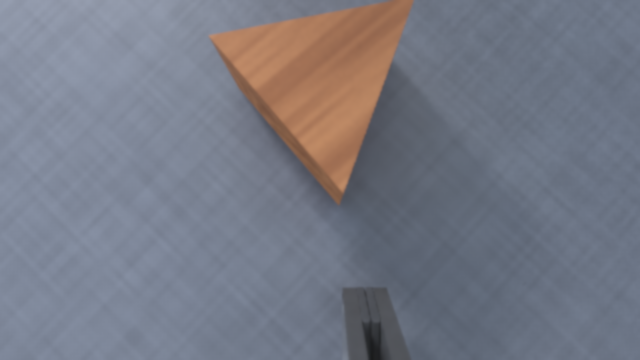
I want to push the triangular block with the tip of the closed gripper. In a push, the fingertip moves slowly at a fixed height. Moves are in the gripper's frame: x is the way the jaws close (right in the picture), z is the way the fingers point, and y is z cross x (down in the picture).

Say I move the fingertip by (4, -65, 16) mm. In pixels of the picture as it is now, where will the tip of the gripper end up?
(375, 80)

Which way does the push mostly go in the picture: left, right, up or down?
up

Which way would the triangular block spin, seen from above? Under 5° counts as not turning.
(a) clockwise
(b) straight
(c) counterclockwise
c
